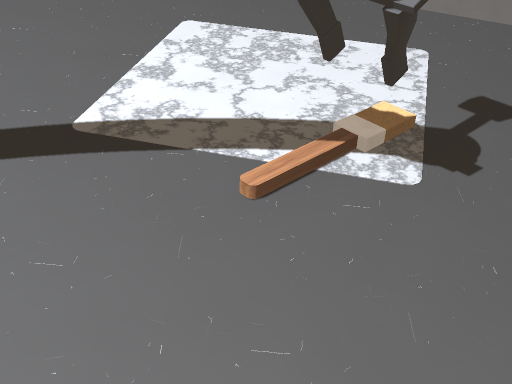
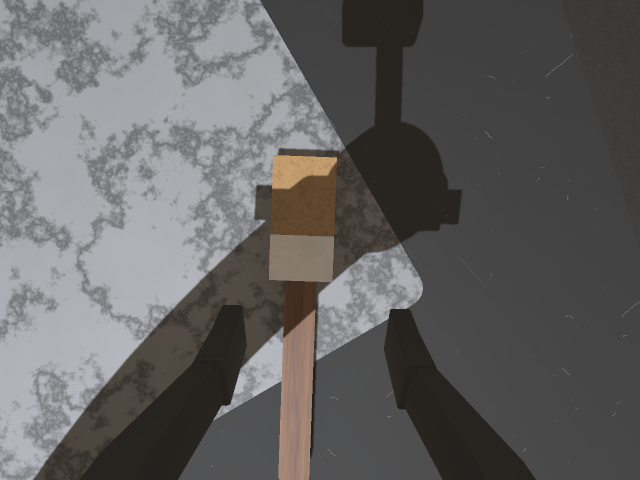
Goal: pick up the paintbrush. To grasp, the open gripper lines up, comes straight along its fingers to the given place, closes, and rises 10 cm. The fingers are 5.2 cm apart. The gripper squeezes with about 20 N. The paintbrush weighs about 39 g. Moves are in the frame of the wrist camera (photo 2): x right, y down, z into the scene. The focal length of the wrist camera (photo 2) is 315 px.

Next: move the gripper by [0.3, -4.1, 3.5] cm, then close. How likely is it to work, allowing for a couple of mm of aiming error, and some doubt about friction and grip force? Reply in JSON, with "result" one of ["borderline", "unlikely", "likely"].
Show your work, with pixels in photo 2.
Open fingertips: [268, 220] and [376, 223]
Their height above the table: 4.0 cm
Way in: clear.
Between the pads: nothing. They close 2.7 cm short of it.
Answer: {"result": "unlikely"}
